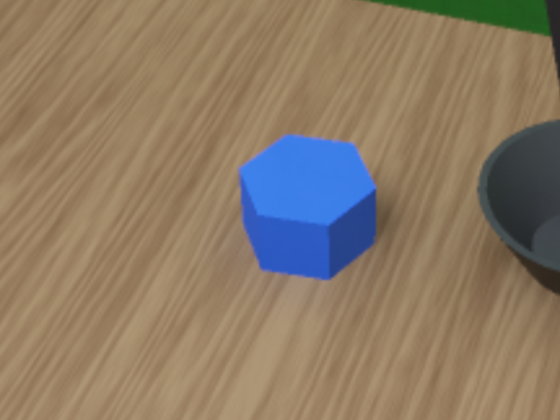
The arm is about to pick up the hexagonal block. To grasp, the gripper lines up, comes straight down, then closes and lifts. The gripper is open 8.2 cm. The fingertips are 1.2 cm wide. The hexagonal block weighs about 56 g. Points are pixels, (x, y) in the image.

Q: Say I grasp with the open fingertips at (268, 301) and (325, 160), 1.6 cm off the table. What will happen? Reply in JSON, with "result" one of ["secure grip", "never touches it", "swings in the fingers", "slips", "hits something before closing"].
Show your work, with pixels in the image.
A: Way in: clear.
The fingers overlap it by 1.4 cm from their tips.
Width at the pads: 4.7 cm
Once gripped, the pads press on it head-on.
Weight: about 56 g
Center of mass: (307, 206), 0.0 cm horizontally from the middle of where it's gripped
The pads can hold that.
Answer: {"result": "secure grip"}
